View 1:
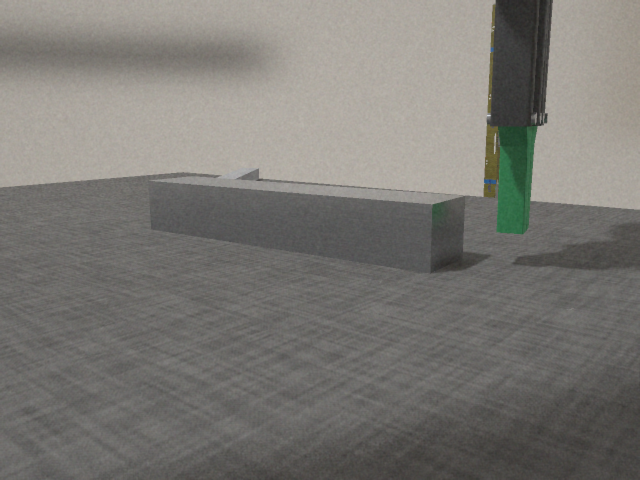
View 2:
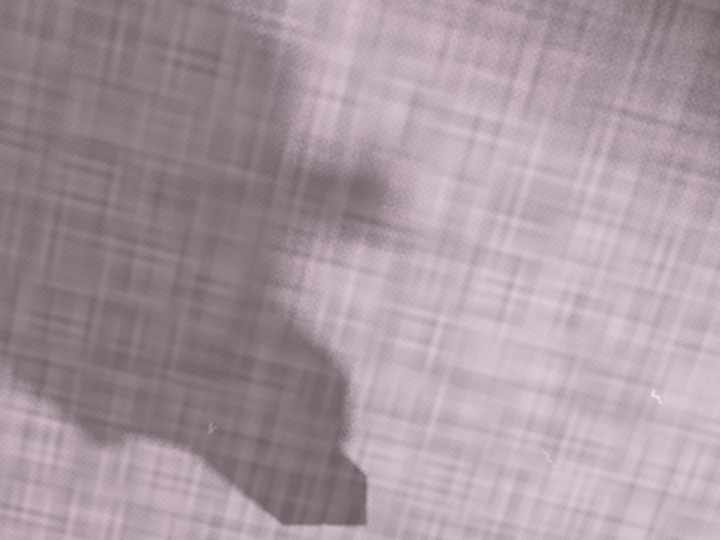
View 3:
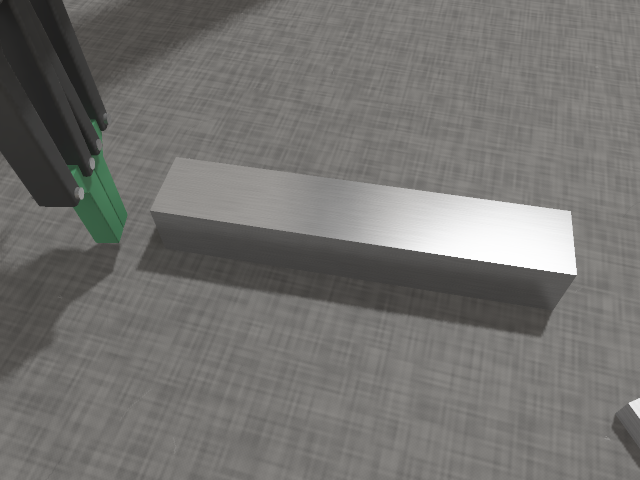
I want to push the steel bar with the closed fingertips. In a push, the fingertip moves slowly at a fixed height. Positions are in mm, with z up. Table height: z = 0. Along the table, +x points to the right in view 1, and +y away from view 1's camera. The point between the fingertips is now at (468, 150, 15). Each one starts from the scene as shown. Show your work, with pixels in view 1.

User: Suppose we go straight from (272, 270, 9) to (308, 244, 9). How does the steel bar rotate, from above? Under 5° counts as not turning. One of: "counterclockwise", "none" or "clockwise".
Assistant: Center of mass: (286, 214)
Path: (142, 207) to (190, 213)
The line of the push goes through the center of mass.
That leaves almost no lever to turn it.
Answer: none

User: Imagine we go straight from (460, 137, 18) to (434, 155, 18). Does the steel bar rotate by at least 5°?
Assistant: Center of mass: (286, 214)
Path: (504, 227) to (431, 220)
The line of the push goes through the center of mass.
That leaves almost no lever to turn it.
Answer: No
